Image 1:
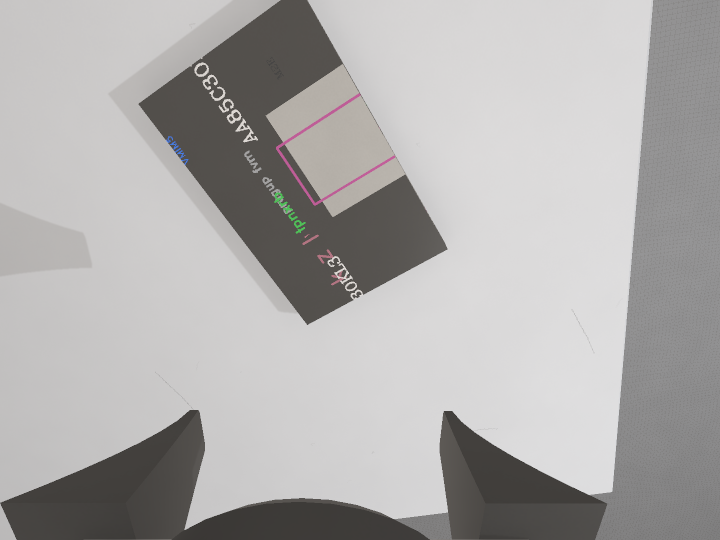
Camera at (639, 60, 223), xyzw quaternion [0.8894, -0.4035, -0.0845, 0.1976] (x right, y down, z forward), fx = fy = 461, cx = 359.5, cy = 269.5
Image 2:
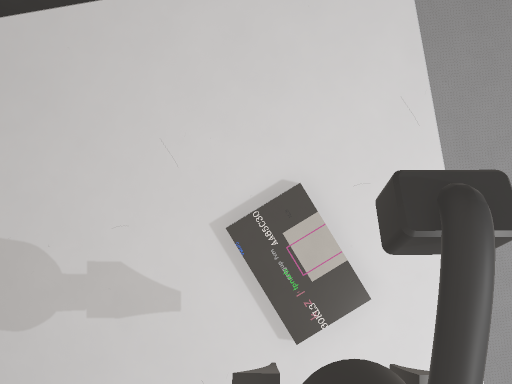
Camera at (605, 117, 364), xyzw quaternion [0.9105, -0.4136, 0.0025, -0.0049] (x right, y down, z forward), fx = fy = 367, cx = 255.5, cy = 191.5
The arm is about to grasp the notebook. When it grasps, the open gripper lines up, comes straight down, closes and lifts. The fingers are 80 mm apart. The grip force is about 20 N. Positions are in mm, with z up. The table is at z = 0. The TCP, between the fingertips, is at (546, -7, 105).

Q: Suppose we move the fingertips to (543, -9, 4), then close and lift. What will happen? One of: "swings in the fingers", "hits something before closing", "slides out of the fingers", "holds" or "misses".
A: slides out of the fingers

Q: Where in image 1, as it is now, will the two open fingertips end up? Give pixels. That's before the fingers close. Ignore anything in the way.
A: (259, 297) and (408, 298)

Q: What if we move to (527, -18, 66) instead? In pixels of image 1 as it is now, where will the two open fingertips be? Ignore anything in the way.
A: (228, 401) and (413, 401)

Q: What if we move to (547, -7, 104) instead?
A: (205, 424) and (442, 425)

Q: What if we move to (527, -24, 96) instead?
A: (222, 462) and (434, 463)

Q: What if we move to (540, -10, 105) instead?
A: (200, 443) and (435, 443)
